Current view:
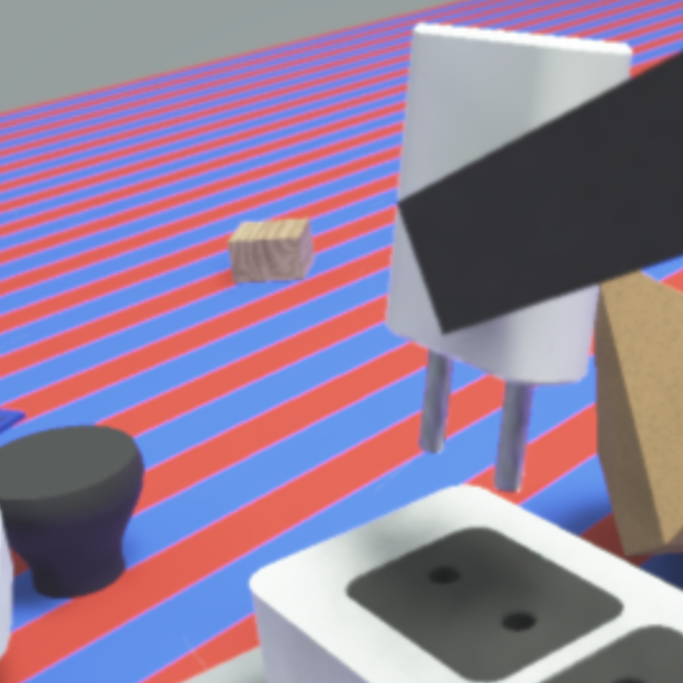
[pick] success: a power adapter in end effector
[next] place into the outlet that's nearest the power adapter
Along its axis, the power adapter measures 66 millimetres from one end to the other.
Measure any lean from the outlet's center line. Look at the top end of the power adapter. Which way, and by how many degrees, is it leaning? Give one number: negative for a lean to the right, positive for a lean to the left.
-11°
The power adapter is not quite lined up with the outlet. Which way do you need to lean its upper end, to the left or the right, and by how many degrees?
To the left, 11°
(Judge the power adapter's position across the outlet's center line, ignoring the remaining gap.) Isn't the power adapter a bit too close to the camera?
No
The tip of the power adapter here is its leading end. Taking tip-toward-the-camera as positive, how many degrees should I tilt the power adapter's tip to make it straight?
-8 degrees
